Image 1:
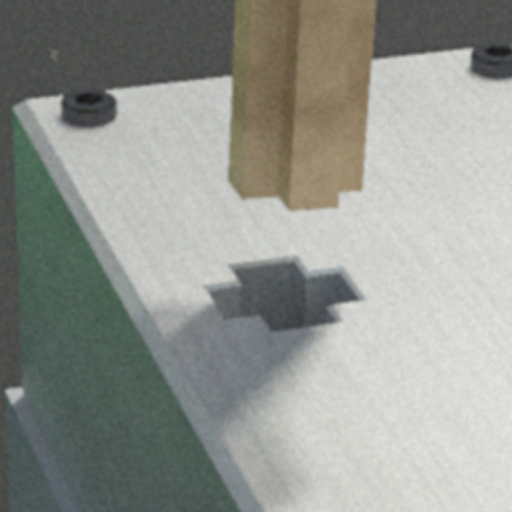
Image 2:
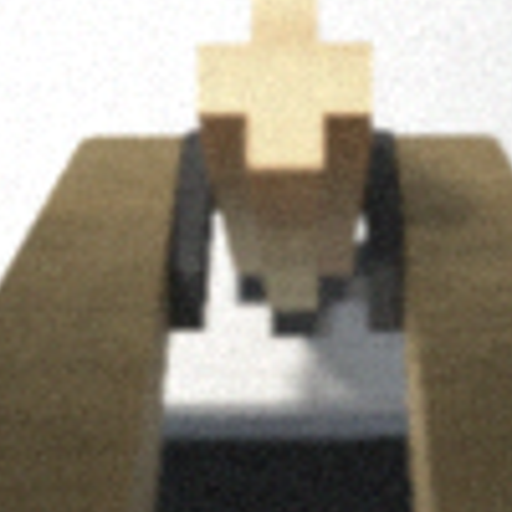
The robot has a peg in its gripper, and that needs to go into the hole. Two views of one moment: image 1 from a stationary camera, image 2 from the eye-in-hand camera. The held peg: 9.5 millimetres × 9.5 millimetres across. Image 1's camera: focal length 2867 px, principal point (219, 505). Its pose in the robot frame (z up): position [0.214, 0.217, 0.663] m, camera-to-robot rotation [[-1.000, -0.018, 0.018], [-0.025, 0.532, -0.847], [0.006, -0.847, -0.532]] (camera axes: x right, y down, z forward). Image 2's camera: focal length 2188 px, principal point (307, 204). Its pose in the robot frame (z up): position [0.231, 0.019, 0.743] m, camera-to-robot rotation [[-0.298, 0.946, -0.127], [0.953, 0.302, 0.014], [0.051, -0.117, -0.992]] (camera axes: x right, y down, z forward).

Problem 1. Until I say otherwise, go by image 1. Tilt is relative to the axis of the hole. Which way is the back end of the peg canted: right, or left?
It's canted right.
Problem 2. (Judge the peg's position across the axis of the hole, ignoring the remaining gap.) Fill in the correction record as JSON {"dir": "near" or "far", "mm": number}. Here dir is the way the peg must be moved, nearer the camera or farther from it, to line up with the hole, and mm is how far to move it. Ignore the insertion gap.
{"dir": "near", "mm": 1.5}
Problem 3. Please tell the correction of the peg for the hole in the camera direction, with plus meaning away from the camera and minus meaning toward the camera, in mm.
-1.5 mm
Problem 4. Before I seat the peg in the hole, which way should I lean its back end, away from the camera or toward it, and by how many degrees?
Toward the camera, by 4 degrees.
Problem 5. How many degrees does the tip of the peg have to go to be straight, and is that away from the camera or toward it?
4°, away from the camera
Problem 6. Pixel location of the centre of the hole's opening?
(284, 292)
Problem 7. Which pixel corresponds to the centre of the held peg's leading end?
(294, 185)
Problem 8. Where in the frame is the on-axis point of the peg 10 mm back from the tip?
(302, 59)
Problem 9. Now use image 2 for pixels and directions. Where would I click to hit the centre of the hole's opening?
(302, 272)
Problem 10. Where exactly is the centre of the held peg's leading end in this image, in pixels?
(292, 250)
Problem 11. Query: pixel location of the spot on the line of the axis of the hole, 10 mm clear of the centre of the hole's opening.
(308, 261)
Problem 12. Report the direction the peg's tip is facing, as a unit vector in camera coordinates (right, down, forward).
[0.00, 0.17, 0.99]
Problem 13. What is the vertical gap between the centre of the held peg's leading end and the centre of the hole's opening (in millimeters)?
8.3
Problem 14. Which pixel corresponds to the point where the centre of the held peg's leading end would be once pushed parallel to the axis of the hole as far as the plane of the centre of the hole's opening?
(287, 259)
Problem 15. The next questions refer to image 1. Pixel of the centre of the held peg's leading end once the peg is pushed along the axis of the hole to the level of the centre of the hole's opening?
(292, 283)
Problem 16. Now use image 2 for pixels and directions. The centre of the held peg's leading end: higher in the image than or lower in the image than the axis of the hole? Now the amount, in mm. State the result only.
1.1 mm higher
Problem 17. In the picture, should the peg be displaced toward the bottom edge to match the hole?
Yes
